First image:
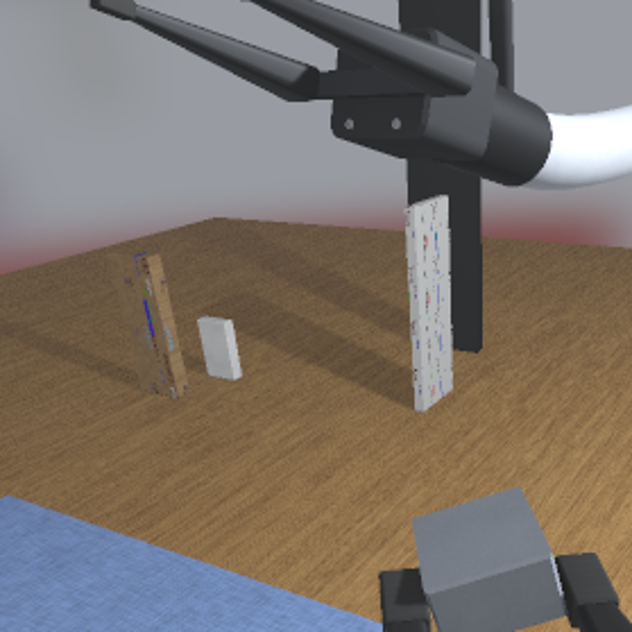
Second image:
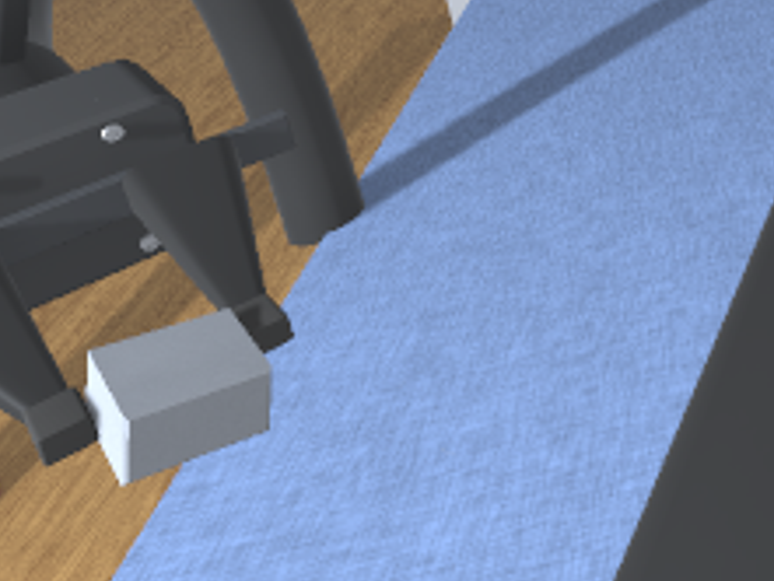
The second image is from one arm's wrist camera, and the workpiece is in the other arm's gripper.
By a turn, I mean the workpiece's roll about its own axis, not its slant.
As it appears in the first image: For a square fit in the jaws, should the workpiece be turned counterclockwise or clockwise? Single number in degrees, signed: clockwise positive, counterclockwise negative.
+14

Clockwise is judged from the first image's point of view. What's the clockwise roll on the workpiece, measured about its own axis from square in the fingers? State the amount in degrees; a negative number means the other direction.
-14

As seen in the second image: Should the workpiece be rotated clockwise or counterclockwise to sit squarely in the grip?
Counterclockwise
